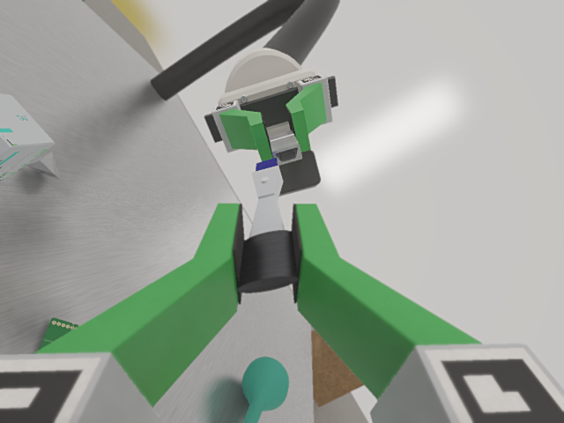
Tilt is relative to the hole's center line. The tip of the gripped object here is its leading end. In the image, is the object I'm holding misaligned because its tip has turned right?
Yes

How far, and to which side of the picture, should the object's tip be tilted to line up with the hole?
4° to the left

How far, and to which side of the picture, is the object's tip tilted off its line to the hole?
4° to the right

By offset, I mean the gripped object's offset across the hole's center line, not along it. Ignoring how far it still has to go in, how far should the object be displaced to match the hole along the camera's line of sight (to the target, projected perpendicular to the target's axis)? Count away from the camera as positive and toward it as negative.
-1.6 mm

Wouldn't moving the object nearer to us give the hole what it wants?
Yes

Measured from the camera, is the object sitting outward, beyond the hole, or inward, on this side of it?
Outward

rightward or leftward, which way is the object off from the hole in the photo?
leftward
